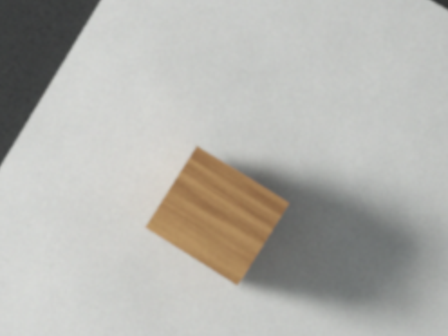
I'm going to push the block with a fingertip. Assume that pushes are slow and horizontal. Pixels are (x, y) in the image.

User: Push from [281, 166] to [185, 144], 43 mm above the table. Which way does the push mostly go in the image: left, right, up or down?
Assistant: left

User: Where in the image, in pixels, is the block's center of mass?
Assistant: [217, 217]

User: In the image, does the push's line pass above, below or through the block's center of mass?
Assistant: Above it

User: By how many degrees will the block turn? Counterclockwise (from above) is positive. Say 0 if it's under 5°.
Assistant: 7
